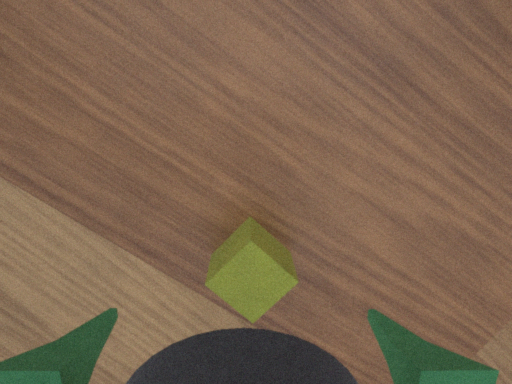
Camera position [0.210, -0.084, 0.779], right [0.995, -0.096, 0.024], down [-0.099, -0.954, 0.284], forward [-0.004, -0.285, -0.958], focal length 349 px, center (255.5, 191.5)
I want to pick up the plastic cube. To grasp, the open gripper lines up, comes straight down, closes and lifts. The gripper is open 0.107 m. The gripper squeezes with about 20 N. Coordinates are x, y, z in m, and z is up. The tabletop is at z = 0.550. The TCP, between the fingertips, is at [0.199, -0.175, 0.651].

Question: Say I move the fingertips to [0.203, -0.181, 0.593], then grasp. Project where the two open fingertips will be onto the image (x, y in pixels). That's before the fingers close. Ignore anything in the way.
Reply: [162, 259] and [343, 261]

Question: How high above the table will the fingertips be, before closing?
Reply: 0.043 m

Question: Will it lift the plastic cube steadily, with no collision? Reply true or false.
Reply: false

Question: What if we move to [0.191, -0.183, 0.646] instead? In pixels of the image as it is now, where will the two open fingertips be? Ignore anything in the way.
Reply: [108, 321] and [348, 322]

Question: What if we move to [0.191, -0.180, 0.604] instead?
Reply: [134, 269] and [326, 271]

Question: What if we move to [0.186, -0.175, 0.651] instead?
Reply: [86, 315] and [337, 316]

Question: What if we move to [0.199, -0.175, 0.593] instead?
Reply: [152, 251] and [335, 253]
